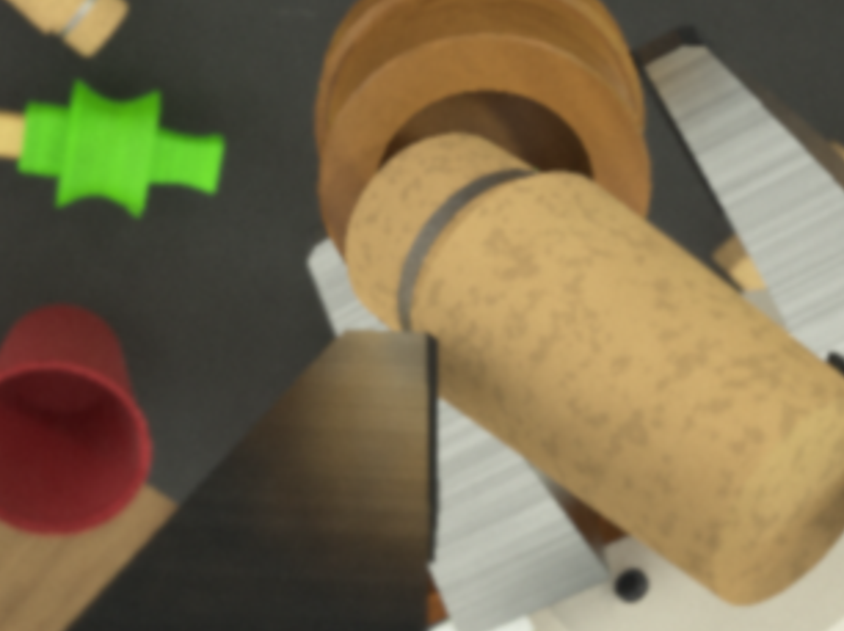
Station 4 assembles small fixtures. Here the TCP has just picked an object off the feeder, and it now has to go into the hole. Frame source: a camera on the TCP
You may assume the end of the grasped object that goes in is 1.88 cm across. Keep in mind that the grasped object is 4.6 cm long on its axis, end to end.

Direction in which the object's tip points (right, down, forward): [-0.56, -0.51, 0.66]
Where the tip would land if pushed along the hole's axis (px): [429, 201]
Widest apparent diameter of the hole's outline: 219 px
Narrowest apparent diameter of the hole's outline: 195 px
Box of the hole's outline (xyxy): [375, 90, 594, 286]

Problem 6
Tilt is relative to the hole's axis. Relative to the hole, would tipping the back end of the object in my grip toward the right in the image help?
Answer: No

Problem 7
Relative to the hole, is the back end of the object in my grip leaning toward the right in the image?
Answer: Yes
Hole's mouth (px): [485, 191]
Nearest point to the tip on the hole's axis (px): [487, 216]

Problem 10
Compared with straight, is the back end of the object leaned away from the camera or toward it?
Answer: Away from the camera

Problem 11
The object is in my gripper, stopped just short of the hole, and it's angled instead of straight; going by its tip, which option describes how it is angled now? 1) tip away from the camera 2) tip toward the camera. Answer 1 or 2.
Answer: 2
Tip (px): [429, 226]

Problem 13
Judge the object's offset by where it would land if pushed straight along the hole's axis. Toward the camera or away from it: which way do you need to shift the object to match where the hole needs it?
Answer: Toward
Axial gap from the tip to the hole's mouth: 5.2 mm
